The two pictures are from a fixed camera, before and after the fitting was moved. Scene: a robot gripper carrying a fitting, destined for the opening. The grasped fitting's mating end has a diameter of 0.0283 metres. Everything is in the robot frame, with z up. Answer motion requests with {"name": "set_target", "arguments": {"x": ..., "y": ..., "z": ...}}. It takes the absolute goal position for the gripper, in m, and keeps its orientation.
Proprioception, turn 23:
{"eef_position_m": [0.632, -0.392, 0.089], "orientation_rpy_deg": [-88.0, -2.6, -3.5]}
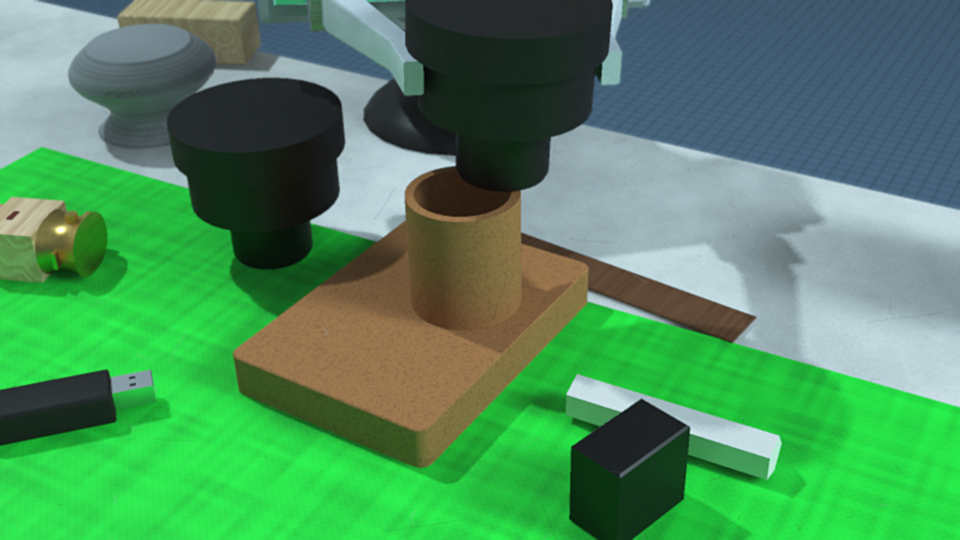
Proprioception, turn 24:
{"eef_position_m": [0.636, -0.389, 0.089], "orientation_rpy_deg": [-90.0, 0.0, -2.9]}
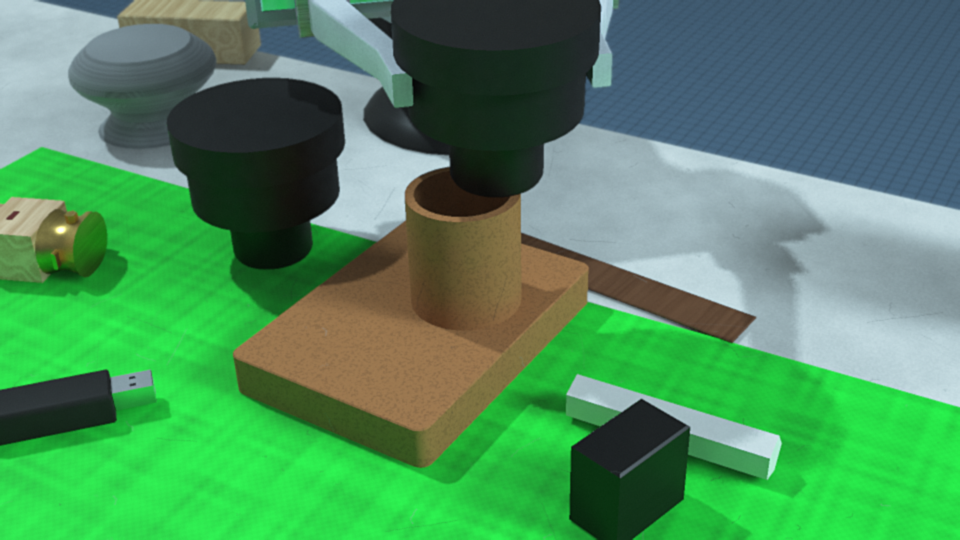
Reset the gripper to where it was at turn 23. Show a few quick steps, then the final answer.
Now at [0.636, -0.389, 0.089]
Move by [-0.004, -0.003, 0.000]
x: 0.636 - 0.004 = 0.632
y: -0.389 - 0.003 = -0.392
z: 0.089 + 0.000 = 0.089
So: {"name": "set_target", "arguments": {"x": 0.632, "y": -0.392, "z": 0.089}}
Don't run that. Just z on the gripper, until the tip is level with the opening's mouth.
{"name": "set_target", "arguments": {"x": 0.636, "y": -0.389, "z": 0.088}}
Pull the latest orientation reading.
[-90.0, 0.0, -2.9]
